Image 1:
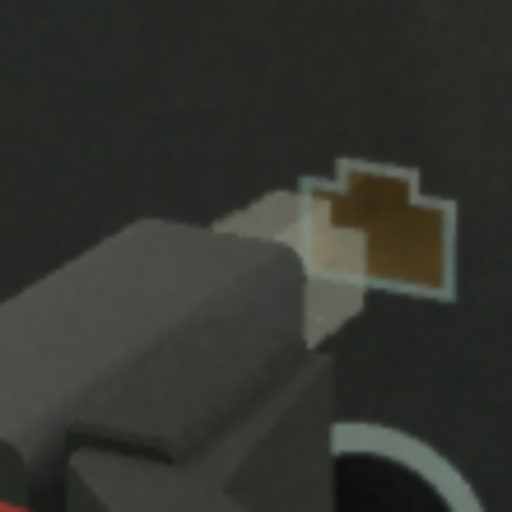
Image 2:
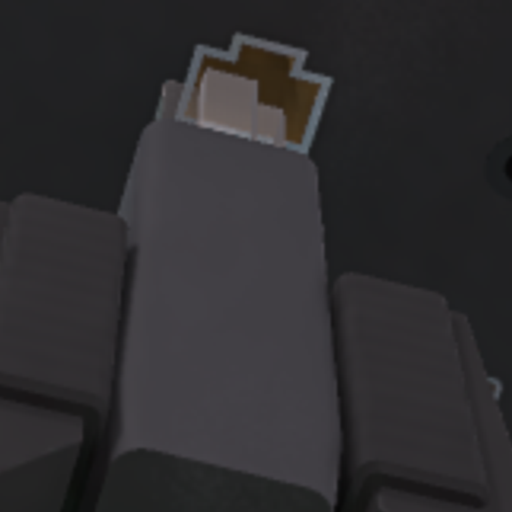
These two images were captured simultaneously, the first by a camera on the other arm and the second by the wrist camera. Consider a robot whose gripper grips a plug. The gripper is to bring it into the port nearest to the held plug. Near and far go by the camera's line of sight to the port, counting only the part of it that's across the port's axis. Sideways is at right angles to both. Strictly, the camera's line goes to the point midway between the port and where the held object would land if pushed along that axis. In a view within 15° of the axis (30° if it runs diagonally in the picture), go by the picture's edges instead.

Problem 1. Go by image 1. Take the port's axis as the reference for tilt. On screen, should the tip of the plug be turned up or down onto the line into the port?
up
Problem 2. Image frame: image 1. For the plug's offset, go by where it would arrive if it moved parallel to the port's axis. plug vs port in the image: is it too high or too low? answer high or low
high
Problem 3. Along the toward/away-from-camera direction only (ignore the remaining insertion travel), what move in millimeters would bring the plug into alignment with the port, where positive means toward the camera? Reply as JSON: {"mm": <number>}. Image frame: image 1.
{"mm": 3}
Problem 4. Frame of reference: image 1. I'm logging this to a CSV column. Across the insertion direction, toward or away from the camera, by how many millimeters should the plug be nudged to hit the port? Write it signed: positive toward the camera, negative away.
3
